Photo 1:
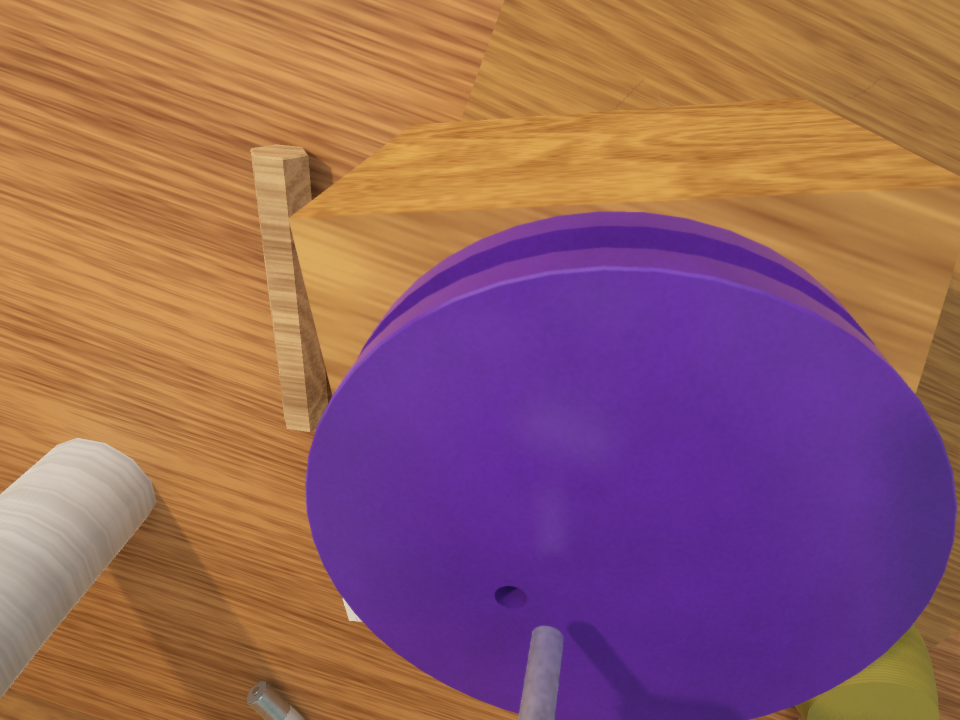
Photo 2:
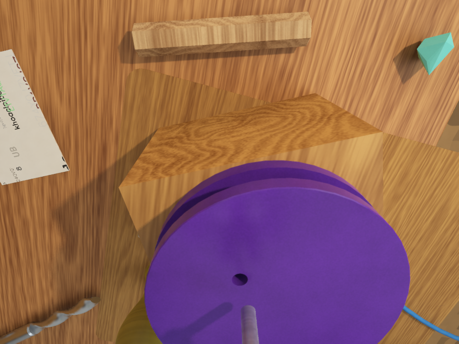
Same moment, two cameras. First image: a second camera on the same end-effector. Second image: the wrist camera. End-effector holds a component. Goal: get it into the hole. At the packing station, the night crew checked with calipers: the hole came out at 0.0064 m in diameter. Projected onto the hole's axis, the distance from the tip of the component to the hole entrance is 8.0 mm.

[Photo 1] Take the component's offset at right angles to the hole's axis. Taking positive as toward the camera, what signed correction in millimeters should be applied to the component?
-2.0 mm
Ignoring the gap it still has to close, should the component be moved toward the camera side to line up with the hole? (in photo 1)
No
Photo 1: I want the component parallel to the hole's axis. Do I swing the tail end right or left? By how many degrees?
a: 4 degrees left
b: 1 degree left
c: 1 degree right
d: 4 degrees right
d
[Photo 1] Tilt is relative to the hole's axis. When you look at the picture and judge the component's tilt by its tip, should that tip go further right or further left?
The tip should go further left.
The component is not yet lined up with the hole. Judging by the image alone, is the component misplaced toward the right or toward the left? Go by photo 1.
Toward the right
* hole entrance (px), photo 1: x=510, y=597
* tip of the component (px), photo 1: x=548, y=633
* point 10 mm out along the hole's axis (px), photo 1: x=504, y=643
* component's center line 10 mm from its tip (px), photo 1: x=540, y=686
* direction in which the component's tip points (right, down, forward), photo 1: [0.22, -0.51, 0.83]
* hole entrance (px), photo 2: x=239, y=279
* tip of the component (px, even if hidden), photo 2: x=247, y=309
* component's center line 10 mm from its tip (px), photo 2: x=249, y=332
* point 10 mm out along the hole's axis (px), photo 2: x=241, y=300
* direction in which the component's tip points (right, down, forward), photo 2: [0.00, -0.35, 0.94]
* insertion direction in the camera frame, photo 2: [-0.03, -0.41, 0.91]
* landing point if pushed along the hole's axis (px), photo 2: x=246, y=293
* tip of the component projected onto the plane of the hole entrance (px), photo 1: x=550, y=596
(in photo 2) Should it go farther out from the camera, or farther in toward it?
Farther in toward the camera, 7.5 mm.
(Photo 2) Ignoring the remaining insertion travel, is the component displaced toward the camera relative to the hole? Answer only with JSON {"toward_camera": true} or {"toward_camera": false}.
{"toward_camera": false}
